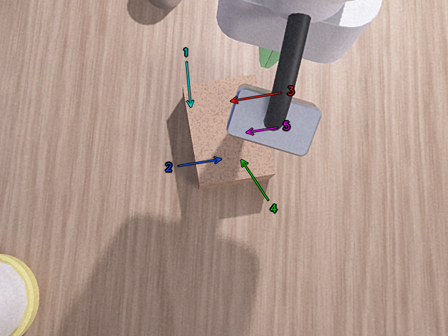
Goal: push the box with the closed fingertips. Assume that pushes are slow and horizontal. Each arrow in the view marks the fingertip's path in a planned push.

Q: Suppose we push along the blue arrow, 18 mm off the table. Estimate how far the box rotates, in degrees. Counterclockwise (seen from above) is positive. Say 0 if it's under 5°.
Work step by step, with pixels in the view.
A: The push goes from (178, 165) to (220, 159).
In the view, it goes mostly right.
The center of mass is at (226, 132).
The push's line passes below the center of mass.
Pushing right, below the center of mass, turns it counterclockwise.
Answer: 23
